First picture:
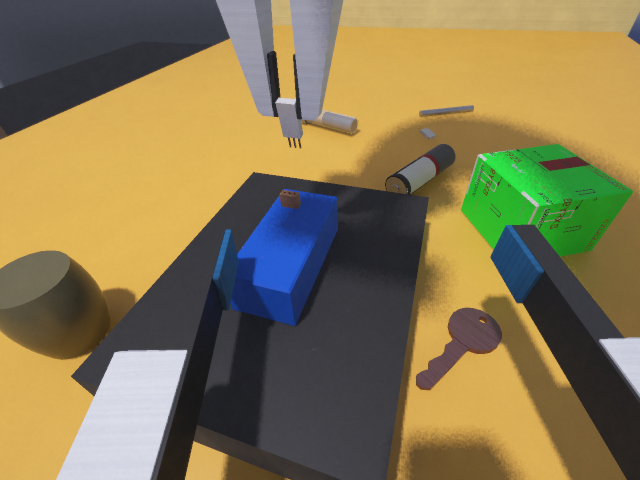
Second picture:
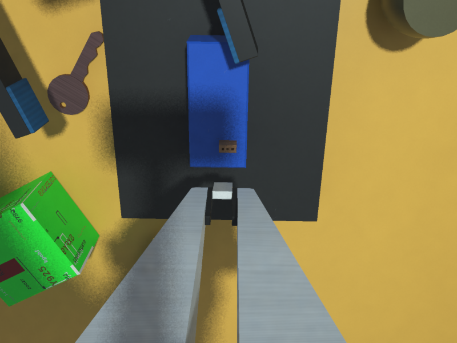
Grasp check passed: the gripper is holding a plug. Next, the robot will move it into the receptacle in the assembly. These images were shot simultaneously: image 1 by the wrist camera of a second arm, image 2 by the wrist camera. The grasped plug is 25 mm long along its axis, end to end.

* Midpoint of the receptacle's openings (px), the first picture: (289, 192)
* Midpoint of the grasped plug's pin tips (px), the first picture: (295, 147)
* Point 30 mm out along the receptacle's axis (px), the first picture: (282, 135)
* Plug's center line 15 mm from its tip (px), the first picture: (290, 120)
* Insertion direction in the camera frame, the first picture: [0.04, 0.74, 0.67]
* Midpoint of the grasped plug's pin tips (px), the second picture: (223, 182)
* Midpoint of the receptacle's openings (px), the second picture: (227, 149)
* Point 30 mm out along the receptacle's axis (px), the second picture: (226, 173)
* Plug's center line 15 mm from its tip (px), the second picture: (222, 190)
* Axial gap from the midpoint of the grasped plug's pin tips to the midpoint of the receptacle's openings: 19.9 mm
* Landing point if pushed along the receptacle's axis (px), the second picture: (224, 166)
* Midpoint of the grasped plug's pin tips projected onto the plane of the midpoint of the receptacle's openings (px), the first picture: (299, 183)

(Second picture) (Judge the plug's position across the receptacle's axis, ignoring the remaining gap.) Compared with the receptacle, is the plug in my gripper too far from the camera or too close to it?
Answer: It's too far from the camera.

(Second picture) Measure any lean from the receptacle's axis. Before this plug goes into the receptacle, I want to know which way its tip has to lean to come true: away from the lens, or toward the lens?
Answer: Toward the lens
